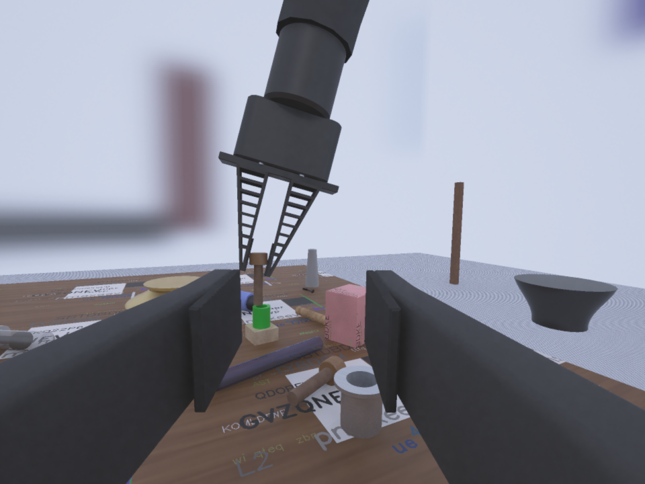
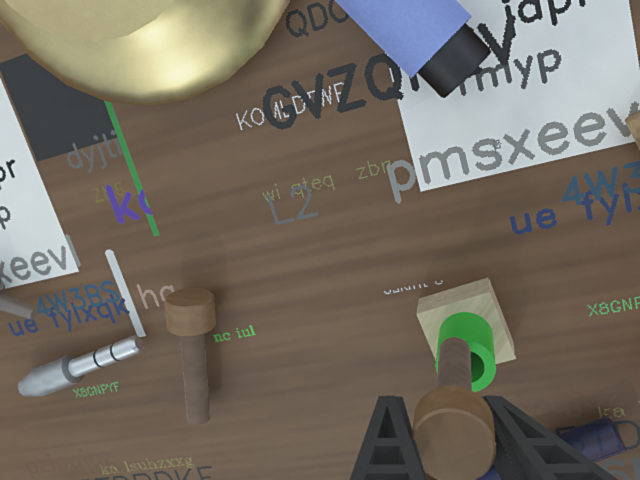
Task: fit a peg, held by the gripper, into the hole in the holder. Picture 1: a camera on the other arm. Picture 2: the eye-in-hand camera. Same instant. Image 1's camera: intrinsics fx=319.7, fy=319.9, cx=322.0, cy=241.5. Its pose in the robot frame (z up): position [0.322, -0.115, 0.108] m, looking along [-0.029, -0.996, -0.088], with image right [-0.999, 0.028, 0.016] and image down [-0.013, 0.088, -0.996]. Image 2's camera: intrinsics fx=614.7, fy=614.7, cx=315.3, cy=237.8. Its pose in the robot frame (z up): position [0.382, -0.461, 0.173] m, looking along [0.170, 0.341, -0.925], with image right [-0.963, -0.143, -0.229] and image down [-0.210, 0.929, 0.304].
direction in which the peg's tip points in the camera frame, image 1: [-0.01, 1.00, 0.01]
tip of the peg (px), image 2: (454,351)

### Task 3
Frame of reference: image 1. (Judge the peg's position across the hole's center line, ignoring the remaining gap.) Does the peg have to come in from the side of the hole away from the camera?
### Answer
Yes

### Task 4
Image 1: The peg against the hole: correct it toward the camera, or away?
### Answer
toward the camera
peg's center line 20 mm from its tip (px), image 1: (258,281)
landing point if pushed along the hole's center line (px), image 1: (258,304)
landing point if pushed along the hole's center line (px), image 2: (454,350)
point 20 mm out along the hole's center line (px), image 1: (261,283)
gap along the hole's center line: 0.4 mm

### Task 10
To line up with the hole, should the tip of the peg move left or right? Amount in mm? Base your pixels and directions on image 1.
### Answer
right, 2.9 mm
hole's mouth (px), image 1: (261,306)
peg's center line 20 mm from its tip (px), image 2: (453,387)
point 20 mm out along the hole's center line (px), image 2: (465,411)
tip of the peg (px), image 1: (258,304)
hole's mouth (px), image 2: (465,366)

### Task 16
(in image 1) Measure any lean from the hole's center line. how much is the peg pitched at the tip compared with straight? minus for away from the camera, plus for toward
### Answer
+5°

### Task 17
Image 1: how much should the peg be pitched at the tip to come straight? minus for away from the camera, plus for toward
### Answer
-5°
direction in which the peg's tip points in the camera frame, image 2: [0.22, -0.23, 0.95]

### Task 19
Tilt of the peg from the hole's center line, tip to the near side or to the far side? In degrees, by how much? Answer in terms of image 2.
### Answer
far side, 5°

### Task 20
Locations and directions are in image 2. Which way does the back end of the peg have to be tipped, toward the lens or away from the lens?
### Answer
Away from the lens
